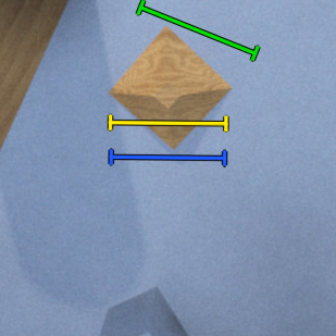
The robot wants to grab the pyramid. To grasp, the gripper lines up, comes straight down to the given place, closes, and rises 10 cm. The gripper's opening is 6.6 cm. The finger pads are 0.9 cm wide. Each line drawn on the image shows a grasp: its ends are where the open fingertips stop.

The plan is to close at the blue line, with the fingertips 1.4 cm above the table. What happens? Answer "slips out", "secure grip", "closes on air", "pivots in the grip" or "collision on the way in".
closes on air
